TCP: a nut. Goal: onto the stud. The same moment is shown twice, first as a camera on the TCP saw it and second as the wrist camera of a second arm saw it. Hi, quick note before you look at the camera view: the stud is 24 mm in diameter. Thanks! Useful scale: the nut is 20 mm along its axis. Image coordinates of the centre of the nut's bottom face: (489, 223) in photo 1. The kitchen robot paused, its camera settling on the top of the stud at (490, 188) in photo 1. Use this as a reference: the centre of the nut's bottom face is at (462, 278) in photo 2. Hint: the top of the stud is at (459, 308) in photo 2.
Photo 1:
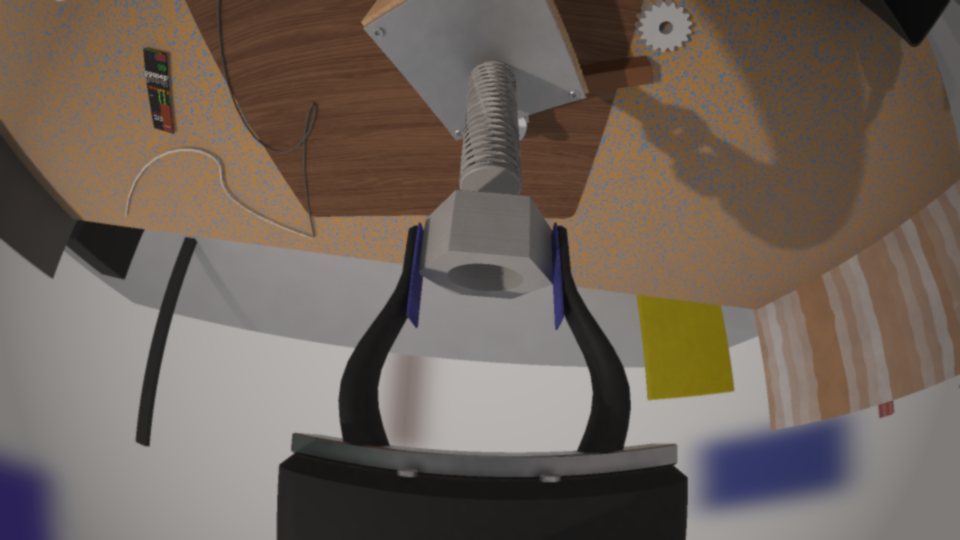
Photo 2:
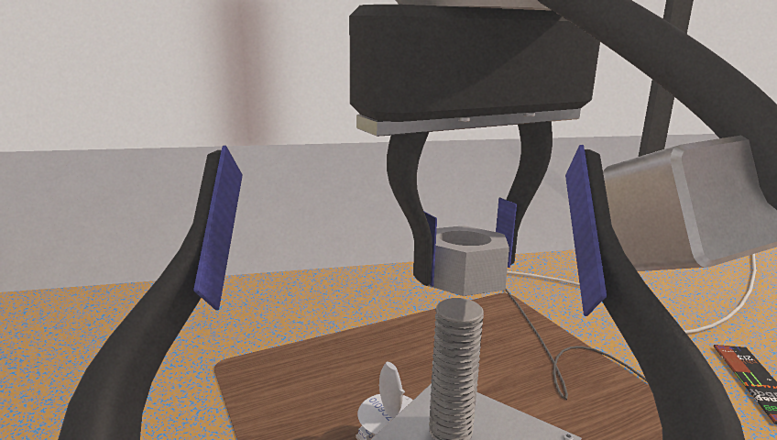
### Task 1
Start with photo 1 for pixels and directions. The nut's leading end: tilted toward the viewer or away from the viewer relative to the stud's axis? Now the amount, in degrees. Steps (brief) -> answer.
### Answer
If it were straight, the nut would be seen about 56° from end-on
It's seen about 60° from end-on
Its back end leans 60 - 56 = 4° away from the viewer, so its leading end points toward the viewer
Answer: toward, 4°
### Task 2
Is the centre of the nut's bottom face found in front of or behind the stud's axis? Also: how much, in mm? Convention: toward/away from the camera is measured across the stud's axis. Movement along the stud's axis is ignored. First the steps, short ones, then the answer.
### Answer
Photo 1: leading end at (489, 223), stud at (490, 188)
Photo 2: leading end at (462, 278), stud at (459, 308)
Let g be the gap along the axis, d the offset away from photo 1's camera, and s the offset to the right in photo 1
s ≈ -0.2 mm
In photo 1 it looks 12.3 mm out along the axis: 0.77 g + 0.64 d = 12.3
In photo 2 it looks 0.2 mm across the axis (right is positive): -0.58 d - 0.81 s = 0.2
Solving: g = 16.0 mm, d = -0.1 mm
Answer: in front, 0.1 mm
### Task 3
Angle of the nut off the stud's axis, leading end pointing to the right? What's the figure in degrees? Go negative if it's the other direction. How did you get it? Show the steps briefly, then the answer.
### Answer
Leading end at (489, 223)
20 mm back along its center line: (485, 277)
If it were straight, that would be at (488, 275)
The difference has a component of 2.9 px to the left
At about 3.12 px/mm, that's 2.9 / 3.12 = 0.9 mm
Its back end leans asin(0.9 / 20) = 3° that way, so its leading end points to the right
Answer: 3
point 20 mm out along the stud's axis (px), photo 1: (489, 233)
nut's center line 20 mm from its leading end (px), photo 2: (465, 238)
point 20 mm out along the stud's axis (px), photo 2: (462, 271)
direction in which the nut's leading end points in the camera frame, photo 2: [-0.03, 0.97, 0.26]
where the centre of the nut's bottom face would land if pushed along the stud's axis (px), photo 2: (460, 308)
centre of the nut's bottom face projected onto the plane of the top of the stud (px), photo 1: (490, 188)
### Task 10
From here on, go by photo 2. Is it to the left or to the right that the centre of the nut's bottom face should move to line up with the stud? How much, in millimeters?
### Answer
left, 0.2 mm
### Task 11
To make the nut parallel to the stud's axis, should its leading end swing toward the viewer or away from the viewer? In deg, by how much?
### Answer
away, 5°
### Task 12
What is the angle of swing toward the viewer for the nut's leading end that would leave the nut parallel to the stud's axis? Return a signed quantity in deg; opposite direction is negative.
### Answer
-5
